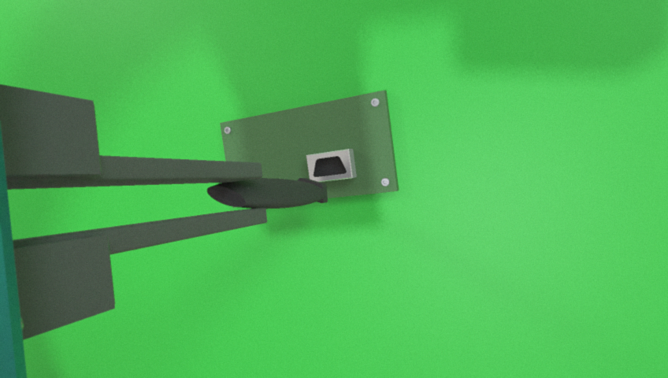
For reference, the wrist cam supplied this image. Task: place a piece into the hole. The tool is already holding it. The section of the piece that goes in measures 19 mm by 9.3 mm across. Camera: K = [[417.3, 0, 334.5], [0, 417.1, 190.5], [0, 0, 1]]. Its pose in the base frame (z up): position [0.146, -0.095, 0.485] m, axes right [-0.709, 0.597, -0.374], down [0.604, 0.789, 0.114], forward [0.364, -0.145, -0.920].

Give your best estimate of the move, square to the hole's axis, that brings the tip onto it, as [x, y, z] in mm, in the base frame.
[-9.6, -6.7, 0.0]
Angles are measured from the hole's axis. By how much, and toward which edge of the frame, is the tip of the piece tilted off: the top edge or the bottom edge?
4° toward the bottom edge
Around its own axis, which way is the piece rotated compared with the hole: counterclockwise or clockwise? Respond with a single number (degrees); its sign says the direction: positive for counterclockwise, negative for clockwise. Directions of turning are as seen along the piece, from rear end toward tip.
-22
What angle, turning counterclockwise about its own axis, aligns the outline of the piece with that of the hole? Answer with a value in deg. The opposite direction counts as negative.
22
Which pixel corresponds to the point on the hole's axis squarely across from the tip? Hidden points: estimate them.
(321, 167)
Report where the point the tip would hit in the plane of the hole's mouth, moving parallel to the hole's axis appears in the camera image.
(323, 187)
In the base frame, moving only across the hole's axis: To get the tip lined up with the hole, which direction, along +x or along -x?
-x
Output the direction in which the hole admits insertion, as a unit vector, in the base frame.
[0.00, 0.00, -1.00]
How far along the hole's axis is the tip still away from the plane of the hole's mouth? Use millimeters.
10 mm
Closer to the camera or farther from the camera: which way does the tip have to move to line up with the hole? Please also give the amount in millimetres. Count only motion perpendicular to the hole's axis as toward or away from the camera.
5 mm closer
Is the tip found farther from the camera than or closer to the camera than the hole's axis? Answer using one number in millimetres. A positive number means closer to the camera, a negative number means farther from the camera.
-5
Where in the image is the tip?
(315, 189)
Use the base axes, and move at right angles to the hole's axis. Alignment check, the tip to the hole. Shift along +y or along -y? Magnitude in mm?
7 mm -y
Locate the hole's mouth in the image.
(328, 166)
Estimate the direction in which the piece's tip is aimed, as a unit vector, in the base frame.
[0.04, 0.06, -1.00]
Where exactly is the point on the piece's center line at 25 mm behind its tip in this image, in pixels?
(293, 190)
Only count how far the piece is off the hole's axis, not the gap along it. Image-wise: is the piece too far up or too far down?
Too far down
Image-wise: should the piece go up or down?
Up
